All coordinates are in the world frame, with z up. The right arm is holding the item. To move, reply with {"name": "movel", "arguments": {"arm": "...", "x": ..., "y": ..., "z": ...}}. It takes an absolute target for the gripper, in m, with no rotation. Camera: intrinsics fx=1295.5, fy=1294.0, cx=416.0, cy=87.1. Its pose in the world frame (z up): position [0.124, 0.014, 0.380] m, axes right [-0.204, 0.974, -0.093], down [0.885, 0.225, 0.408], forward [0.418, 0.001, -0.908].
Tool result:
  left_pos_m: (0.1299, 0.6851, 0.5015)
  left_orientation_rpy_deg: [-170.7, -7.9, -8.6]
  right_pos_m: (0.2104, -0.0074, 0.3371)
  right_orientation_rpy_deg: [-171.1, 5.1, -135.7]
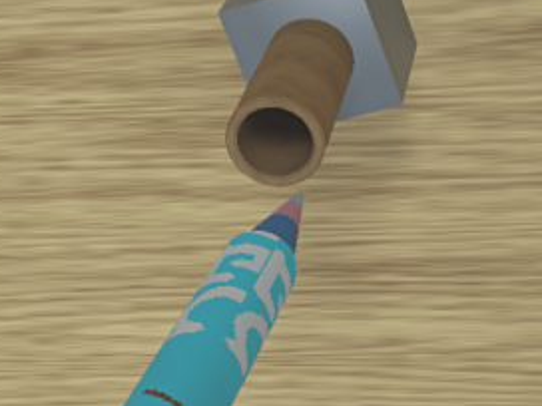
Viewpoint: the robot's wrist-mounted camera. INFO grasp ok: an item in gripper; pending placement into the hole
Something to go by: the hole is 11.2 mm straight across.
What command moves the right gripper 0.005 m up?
{"name": "movel", "arguments": {"arm": "right", "x": 0.2104, "y": -0.0074, "z": 0.3421}}
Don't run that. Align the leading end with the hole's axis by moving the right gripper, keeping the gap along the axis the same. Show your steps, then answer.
Now at (0.2104, -0.0074, 0.3371)
Move by (-0.0019, -0.0058, 0.0000)
x: 0.2104 - 0.0019 = 0.2085
y: -0.0074 - 0.0058 = -0.0132
z: 0.3371 + 0.0000 = 0.3371
=> {"name": "movel", "arguments": {"arm": "right", "x": 0.2085, "y": -0.0132, "z": 0.3371}}
